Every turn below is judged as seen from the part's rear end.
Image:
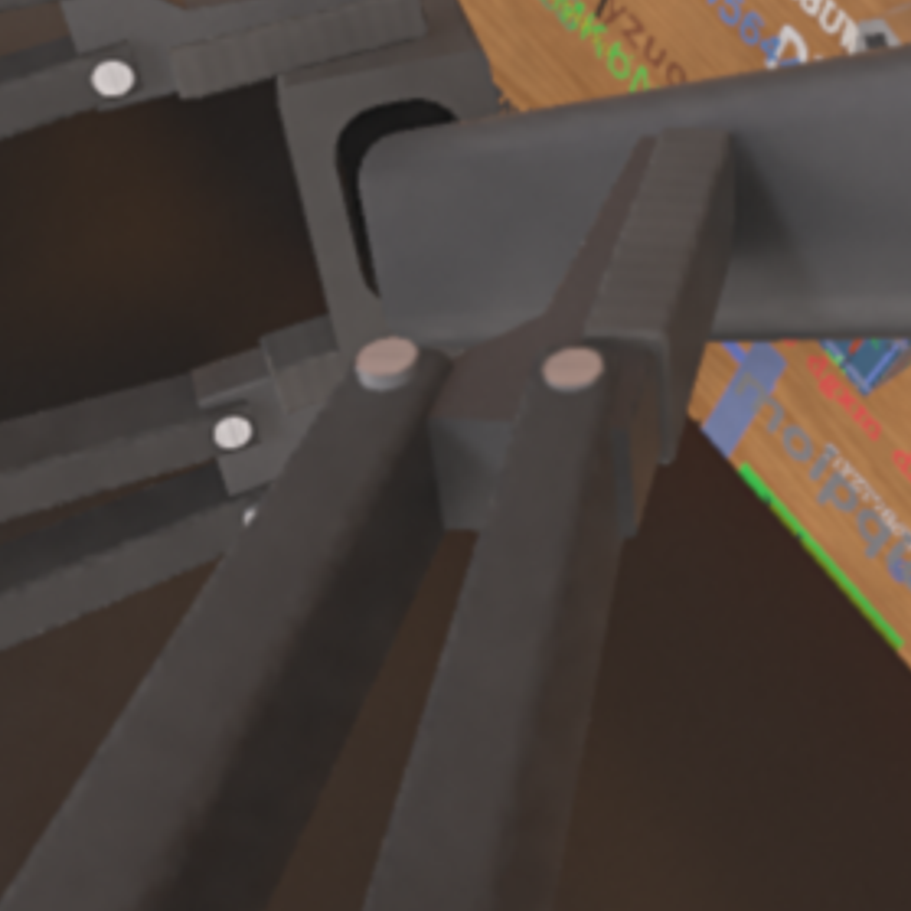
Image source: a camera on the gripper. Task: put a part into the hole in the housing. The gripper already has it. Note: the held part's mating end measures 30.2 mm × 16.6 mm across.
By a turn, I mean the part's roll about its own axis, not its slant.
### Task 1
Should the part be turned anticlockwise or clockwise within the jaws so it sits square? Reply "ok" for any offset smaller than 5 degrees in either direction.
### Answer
clockwise
